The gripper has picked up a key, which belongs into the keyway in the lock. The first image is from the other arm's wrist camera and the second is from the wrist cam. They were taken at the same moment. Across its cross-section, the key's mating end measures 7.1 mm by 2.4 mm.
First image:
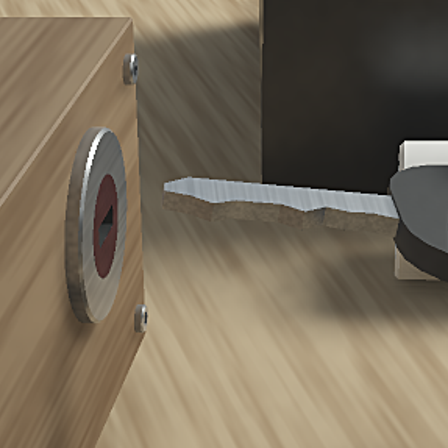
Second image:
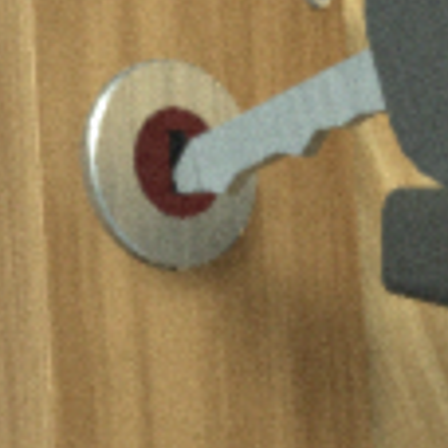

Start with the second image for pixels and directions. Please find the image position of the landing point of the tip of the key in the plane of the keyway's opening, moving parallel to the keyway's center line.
(138, 193)
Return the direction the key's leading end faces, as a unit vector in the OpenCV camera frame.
[-0.68, 0.31, 0.66]
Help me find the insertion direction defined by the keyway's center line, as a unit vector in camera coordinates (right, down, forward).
[-0.58, 0.08, 0.81]
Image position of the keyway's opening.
(179, 162)
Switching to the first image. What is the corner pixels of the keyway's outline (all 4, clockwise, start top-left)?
(112, 203), (113, 224), (99, 249), (98, 228)
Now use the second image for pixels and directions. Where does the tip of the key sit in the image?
(183, 183)
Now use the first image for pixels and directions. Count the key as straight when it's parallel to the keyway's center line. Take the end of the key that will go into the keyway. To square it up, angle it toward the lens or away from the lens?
Away from the lens
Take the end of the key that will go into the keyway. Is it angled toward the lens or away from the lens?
Toward the lens
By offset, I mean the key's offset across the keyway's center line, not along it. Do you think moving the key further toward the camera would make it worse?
Yes
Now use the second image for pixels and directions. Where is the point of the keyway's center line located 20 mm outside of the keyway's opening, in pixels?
(297, 134)
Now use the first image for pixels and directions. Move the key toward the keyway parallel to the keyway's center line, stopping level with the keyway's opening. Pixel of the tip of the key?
(96, 193)
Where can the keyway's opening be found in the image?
(105, 226)
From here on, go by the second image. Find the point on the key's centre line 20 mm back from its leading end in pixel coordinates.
(328, 111)
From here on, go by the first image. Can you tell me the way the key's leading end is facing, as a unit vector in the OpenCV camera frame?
[-0.99, -0.10, 0.05]
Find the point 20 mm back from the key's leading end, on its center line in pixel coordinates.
(331, 211)
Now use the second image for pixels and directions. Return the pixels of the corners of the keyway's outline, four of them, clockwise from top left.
(167, 129), (186, 131), (190, 195), (171, 194)
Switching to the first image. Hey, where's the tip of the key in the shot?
(163, 196)
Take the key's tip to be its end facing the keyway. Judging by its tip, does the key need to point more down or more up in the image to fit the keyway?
down
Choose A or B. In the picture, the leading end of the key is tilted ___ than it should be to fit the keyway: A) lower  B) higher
B
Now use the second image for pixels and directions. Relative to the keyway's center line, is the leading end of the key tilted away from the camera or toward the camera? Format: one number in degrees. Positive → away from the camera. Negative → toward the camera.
-12
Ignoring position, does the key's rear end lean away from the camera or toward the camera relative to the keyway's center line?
Away
